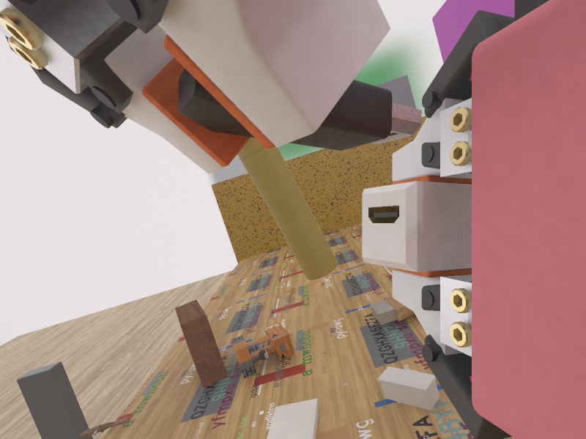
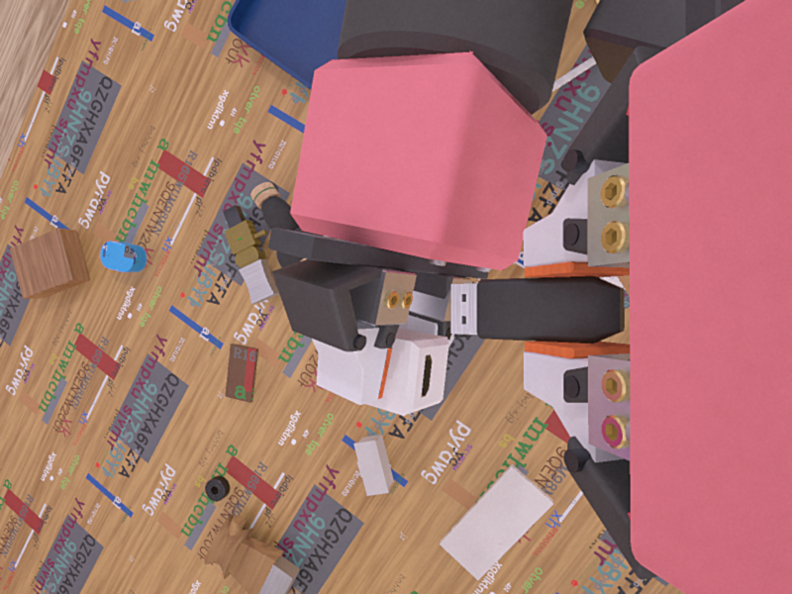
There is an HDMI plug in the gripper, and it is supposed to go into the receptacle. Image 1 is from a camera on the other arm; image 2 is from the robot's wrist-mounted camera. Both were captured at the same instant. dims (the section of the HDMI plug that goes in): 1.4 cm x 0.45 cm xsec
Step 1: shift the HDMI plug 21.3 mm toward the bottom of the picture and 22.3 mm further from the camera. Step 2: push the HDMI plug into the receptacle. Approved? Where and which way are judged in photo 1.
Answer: Not yet. Swing the HDMI plug's back end 7° further from the camera, pivoting on its tip. Then make that move, and push it straight in.
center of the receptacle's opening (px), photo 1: (382, 214)
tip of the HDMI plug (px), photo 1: (395, 129)
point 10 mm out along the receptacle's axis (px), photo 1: (354, 214)
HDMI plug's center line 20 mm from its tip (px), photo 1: (319, 113)
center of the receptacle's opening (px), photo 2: (427, 375)
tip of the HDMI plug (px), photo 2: (454, 308)
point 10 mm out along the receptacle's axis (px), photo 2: (453, 381)
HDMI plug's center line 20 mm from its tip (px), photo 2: (521, 309)
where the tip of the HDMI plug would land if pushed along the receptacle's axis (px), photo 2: (406, 301)
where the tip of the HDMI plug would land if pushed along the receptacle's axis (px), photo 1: (451, 137)

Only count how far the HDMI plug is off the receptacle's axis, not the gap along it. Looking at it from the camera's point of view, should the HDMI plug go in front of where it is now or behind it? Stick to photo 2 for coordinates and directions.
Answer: behind

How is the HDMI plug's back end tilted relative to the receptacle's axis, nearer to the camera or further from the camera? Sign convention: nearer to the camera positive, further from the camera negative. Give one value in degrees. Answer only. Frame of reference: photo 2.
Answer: +2

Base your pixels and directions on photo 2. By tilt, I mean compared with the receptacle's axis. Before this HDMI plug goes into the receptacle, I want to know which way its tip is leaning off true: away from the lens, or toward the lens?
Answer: Away from the lens
